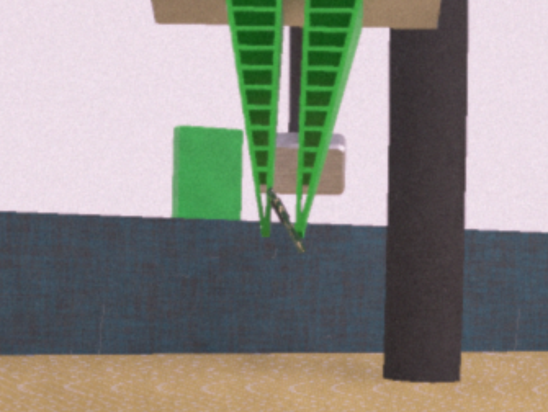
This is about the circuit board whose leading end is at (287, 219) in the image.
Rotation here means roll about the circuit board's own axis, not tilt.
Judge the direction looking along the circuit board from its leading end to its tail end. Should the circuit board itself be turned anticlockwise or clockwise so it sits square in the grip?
clockwise

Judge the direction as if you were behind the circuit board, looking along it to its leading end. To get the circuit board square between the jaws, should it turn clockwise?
no

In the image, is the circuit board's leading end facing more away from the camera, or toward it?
toward

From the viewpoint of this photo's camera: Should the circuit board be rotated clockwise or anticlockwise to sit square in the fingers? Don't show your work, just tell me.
clockwise

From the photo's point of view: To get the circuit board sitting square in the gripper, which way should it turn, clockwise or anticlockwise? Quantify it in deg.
30 degrees clockwise
